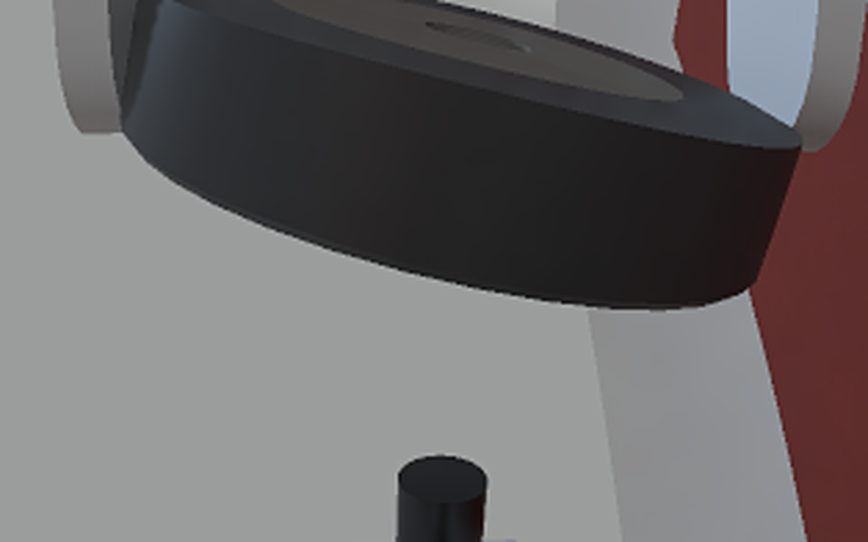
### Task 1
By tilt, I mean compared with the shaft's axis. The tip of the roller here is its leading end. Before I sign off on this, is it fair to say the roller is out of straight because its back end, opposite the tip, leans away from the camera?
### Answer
Yes

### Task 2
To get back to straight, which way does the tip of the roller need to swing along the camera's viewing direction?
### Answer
Away from the camera

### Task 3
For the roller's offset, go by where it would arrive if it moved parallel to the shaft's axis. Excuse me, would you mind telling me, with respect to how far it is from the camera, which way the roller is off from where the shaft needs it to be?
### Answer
Too far from the camera

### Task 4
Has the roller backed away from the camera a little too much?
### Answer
Yes

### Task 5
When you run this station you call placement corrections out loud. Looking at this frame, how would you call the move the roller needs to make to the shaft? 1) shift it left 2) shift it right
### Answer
2

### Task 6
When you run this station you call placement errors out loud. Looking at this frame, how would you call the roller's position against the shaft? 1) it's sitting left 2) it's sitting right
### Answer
1

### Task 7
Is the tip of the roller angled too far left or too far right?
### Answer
Too far left

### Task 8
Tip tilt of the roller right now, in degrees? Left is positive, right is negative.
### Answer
+12°

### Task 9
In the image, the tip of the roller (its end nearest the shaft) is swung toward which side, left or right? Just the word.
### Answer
left
